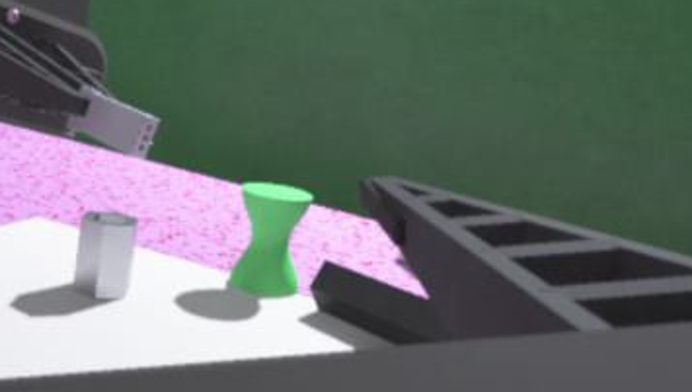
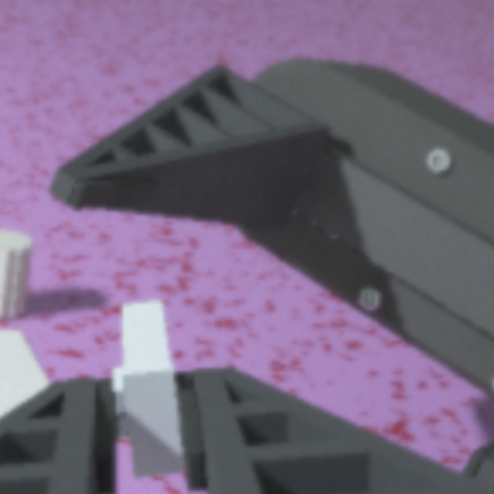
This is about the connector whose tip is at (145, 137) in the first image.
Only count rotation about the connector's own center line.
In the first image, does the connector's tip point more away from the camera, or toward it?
toward
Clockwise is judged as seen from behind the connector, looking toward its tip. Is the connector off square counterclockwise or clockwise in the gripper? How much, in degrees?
counterclockwise, 2.1°
